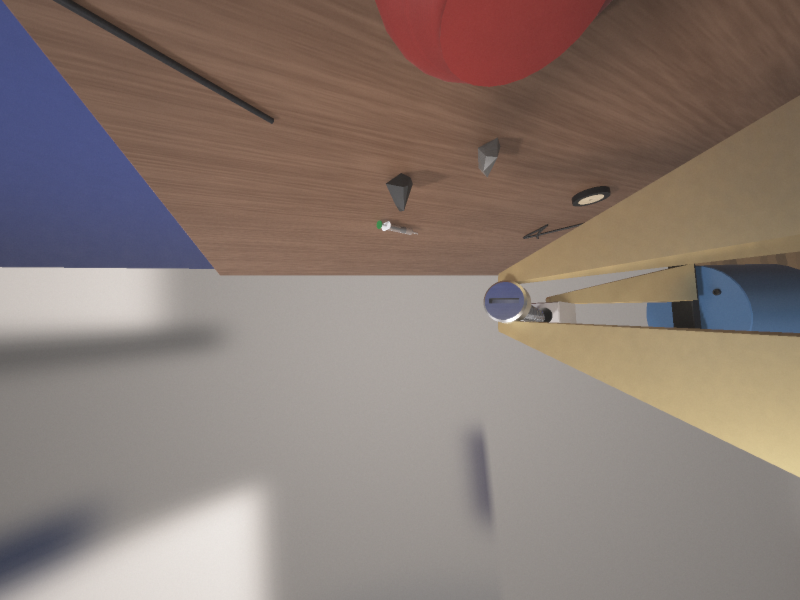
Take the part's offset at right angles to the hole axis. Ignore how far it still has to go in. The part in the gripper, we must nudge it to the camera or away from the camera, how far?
To the camera, 4.0 mm.
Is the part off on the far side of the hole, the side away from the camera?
Yes
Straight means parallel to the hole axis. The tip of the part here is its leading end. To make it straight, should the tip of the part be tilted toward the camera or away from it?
The tip should be tilted 5.9° toward the camera.
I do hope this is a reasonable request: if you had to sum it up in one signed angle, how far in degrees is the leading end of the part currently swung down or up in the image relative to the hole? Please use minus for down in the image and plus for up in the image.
-6.4°
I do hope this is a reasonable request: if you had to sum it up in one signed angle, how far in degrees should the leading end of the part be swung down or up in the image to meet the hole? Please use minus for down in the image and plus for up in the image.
+6.4°
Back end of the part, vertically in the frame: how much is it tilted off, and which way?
6.4°, up
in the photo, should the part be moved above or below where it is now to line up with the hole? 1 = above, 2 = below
1
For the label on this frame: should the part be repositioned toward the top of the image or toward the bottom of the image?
Top
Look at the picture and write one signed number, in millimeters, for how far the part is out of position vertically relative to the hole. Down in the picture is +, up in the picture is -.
+1.3 mm
